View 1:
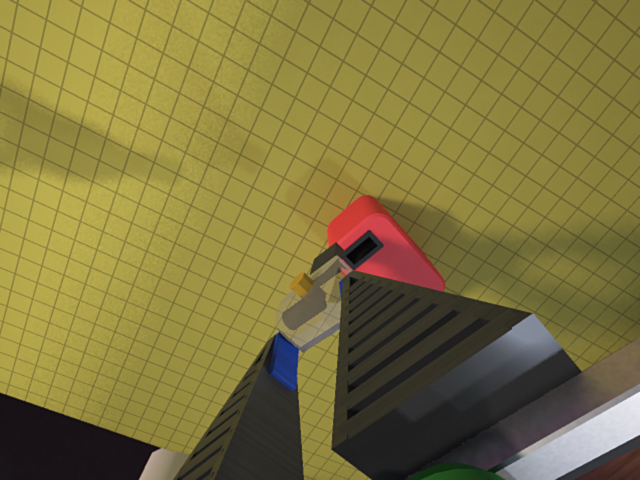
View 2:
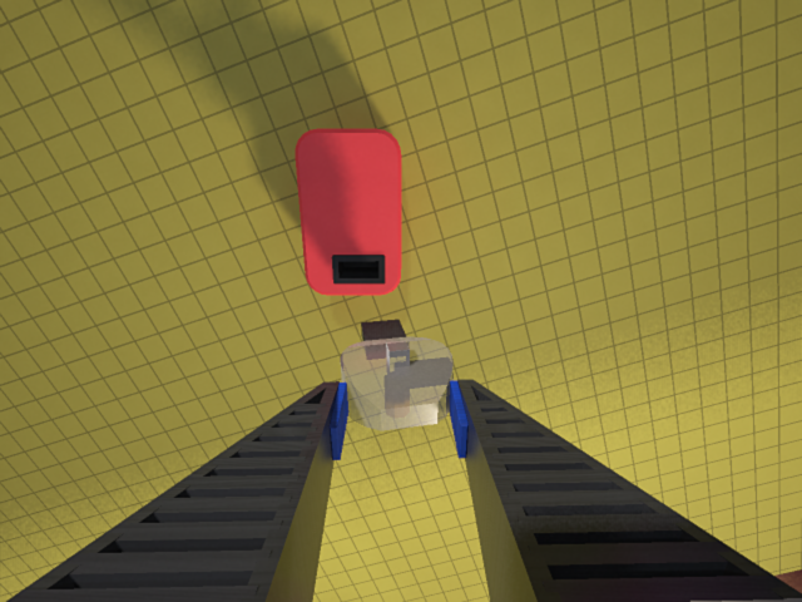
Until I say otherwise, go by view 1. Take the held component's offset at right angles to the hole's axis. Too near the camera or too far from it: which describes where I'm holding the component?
Too near the camera.
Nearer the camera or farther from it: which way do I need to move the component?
Farther from it.
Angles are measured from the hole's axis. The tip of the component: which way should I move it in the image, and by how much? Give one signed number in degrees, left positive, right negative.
9°
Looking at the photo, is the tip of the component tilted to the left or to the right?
To the right.
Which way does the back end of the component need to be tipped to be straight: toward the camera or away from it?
The back end needs to be tipped toward the camera.
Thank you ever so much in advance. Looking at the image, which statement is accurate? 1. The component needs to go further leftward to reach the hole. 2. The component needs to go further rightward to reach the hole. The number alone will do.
2
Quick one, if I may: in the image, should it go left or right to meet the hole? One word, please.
right
